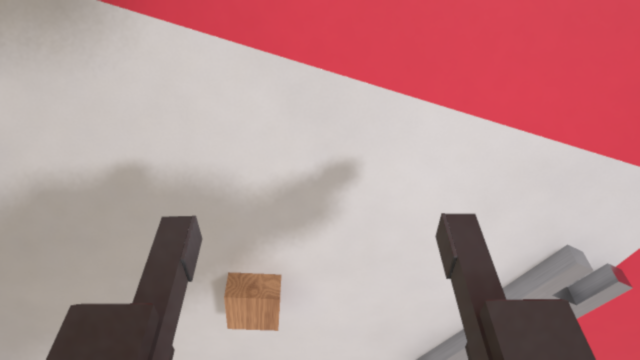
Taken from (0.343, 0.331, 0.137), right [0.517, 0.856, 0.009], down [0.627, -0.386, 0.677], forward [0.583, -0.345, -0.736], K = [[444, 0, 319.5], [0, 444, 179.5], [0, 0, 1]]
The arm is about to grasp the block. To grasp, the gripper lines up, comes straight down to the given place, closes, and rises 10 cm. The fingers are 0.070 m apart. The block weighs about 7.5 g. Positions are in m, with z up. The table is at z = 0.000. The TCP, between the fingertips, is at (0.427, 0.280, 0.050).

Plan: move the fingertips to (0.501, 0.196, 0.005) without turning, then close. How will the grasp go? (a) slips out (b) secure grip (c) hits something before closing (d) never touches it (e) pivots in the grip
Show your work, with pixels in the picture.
Open fingertips: (189, 297) and (321, 296)
Their height above the table: 0.005 m
Way in: clear.
The fingers overlap it by 0.010 m from their tips.
Width at the pads: 0.027 m
Once gripped, the pads press on it about 5° from head-on.
Weight: about 7.5 g
Center of mass: (254, 302), 0.002 m horizontally from the middle of where it's gripped
The pads can hold that.
Answer: b

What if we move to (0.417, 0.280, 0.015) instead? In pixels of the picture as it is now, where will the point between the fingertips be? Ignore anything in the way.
(302, 129)

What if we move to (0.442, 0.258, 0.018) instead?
(289, 204)

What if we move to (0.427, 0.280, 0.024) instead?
(318, 167)

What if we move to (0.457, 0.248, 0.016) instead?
(289, 230)

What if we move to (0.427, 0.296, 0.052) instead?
(367, 210)

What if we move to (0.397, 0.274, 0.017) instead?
(251, 98)
